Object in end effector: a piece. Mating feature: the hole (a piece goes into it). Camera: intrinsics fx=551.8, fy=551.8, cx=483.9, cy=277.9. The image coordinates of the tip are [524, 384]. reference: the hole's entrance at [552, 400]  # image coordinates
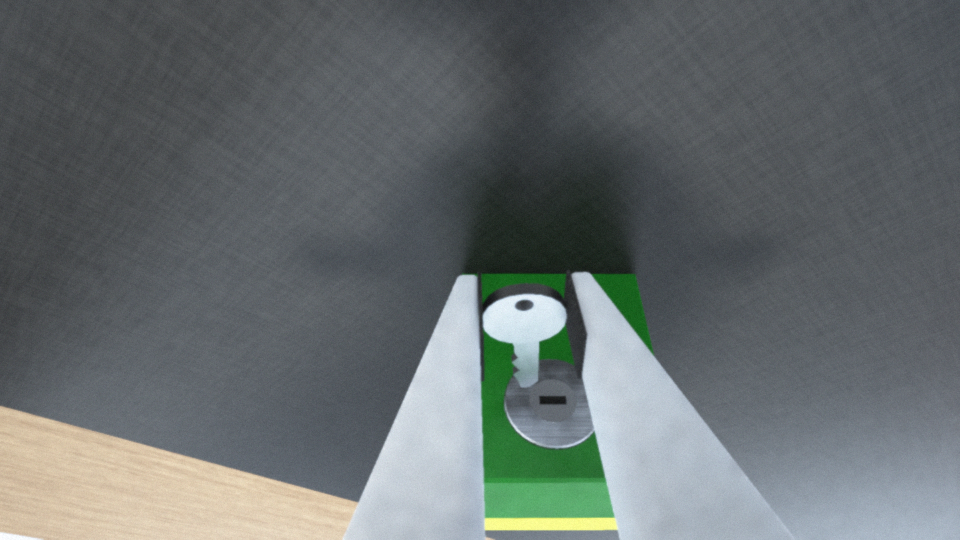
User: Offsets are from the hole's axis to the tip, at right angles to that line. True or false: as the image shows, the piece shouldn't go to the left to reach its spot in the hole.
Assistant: True

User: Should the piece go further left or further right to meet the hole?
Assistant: right

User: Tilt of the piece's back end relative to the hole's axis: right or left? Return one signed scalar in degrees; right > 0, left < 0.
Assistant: -4
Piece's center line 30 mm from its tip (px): [523, 316]
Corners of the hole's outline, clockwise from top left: [539, 396], [565, 396], [566, 404], [539, 404]
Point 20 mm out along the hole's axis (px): [561, 362]
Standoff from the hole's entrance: 8.1 mm
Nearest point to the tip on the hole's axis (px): [556, 385]
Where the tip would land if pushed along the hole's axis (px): [522, 398]
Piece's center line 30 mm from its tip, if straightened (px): [533, 317]
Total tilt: 4 degrees
